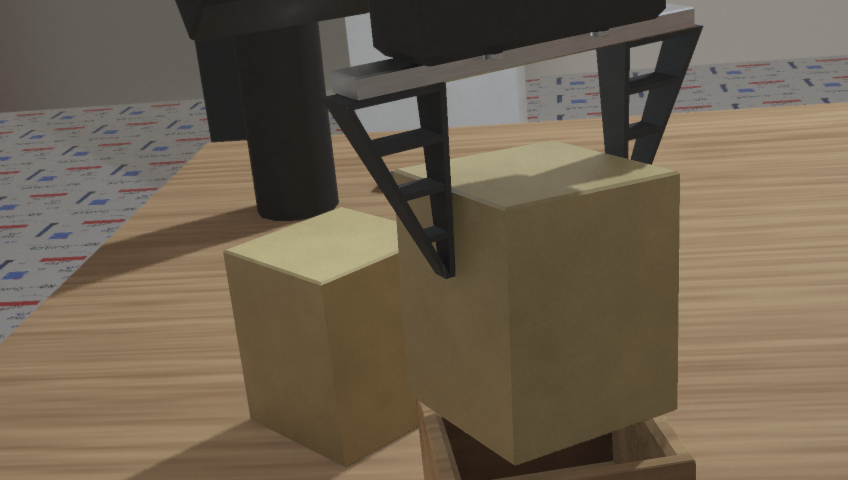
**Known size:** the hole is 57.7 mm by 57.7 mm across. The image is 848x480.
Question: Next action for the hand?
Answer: Tilt the gripped part's tail end 2.0° left and 3.5° towards the camera, pivoting on its leading end. Twist it 23.0° clockwise, as seen from its tail end. Shift the gripped part 1.0 mm right and 2.8 mm away from the camera. Then push it straight in.

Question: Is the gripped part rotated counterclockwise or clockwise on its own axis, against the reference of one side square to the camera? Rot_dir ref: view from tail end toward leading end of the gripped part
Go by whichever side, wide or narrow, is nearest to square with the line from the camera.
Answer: counterclockwise
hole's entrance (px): (542, 418)
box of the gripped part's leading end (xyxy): [411, 352, 673, 465]
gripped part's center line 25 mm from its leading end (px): (536, 324)
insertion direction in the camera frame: [0.09, 0.93, 0.34]
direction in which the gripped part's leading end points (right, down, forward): [0.05, 0.96, 0.29]
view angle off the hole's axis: 60.7°

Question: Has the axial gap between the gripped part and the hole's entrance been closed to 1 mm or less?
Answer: no
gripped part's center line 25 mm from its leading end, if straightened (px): (533, 326)
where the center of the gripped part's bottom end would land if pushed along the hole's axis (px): (539, 423)
